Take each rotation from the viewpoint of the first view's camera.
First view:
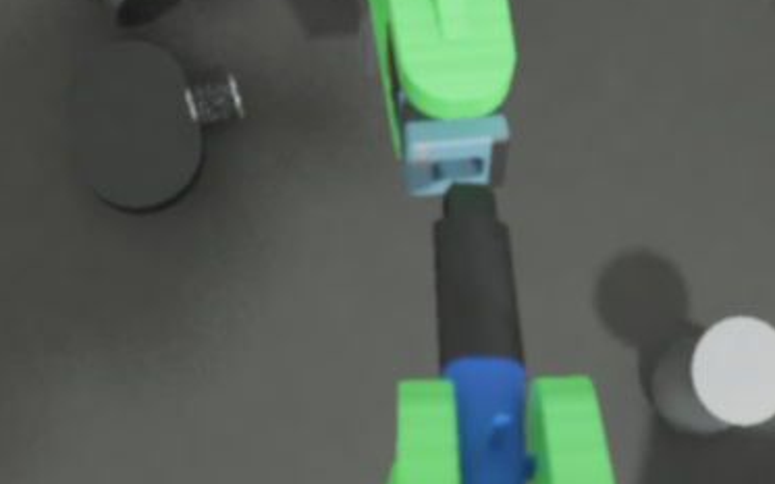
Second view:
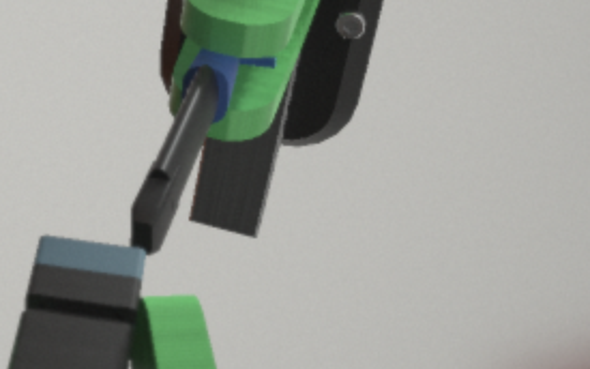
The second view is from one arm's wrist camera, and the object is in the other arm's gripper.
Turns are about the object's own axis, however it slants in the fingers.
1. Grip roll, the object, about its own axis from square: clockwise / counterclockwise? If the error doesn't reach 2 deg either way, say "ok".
Clockwise

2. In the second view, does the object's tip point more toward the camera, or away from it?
Toward
